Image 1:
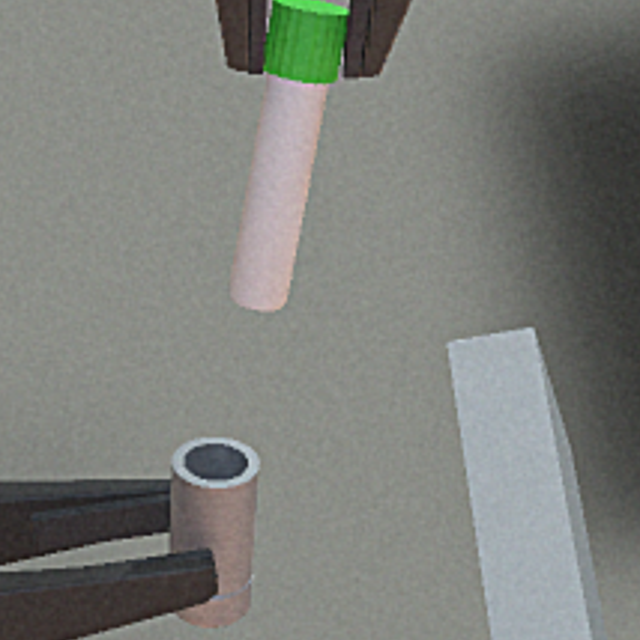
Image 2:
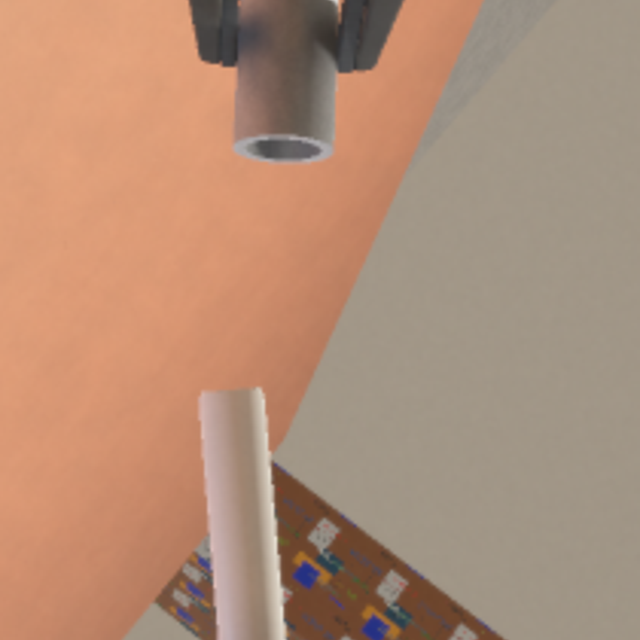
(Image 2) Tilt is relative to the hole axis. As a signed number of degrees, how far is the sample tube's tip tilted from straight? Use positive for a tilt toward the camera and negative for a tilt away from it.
+8°

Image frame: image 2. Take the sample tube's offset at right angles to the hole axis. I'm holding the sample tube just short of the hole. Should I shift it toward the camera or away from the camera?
I should shift it toward the camera.

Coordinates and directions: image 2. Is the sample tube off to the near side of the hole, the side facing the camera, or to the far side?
far

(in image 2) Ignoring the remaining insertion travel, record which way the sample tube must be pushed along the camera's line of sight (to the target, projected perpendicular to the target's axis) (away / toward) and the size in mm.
Toward, 4 mm

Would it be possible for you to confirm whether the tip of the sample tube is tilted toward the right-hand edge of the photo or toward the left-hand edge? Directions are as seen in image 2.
It is tilted toward the left-hand edge.

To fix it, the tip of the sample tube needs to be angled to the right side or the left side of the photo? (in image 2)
It needs to be angled to the right side.

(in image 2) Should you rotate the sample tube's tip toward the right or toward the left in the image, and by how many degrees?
Toward the right, 8°

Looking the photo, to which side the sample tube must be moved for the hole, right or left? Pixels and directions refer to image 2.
Right

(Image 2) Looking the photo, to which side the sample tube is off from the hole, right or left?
Left

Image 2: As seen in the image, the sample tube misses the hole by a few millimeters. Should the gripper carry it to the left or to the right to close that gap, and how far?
To the right, 5 mm
